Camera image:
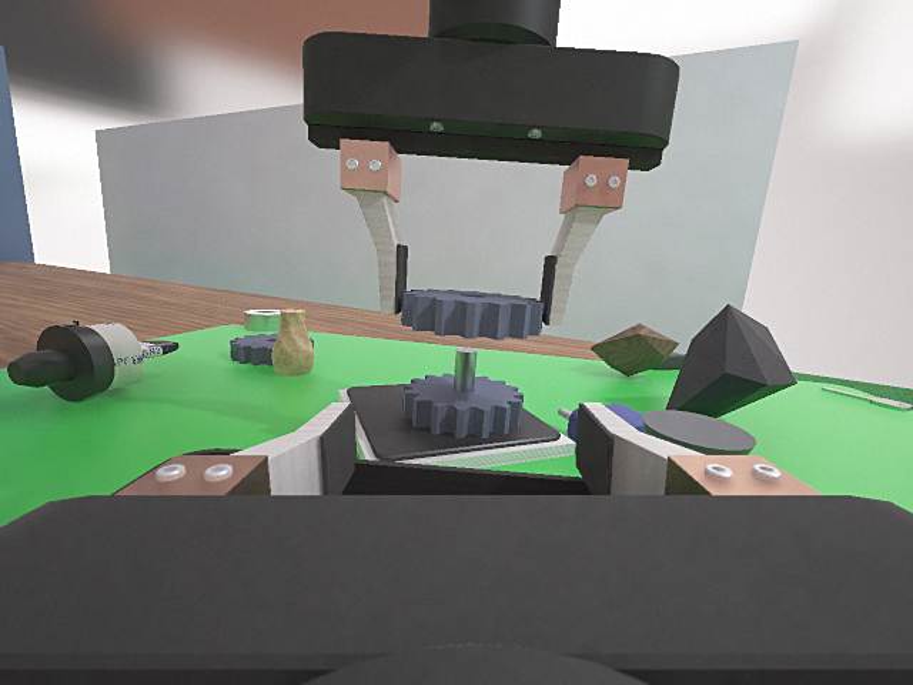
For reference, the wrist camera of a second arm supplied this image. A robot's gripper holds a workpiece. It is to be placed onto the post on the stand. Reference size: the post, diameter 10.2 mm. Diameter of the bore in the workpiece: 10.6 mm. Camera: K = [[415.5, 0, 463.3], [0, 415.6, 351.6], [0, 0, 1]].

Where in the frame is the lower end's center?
(470, 326)

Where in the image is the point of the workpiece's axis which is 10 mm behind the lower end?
(472, 302)

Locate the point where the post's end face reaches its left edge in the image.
(455, 349)

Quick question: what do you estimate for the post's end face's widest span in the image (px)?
22 px

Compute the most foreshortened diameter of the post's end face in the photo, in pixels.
4 px

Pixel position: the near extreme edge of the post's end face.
(466, 352)

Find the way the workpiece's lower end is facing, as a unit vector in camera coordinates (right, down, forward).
[-0.07, 0.97, 0.21]

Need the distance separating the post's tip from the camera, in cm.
19.5 cm

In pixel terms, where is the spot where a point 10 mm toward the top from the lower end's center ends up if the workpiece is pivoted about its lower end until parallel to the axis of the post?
(472, 302)

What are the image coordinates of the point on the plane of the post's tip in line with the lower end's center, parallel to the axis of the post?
(468, 360)
